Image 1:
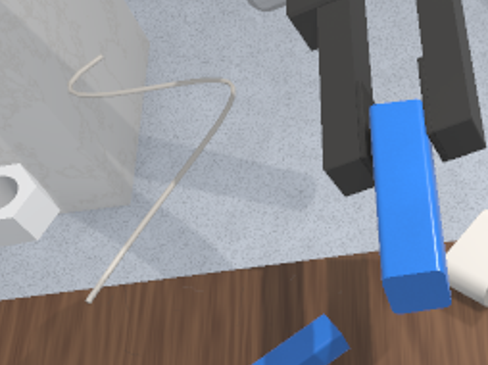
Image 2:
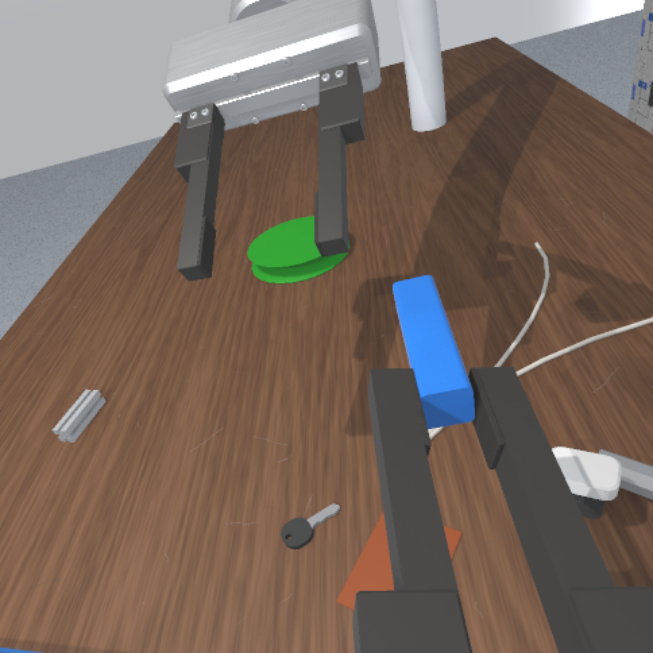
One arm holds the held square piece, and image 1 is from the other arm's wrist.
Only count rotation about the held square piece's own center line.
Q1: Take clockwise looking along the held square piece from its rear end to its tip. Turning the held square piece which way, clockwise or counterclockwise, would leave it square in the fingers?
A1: Clockwise
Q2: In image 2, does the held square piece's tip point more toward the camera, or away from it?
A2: Away
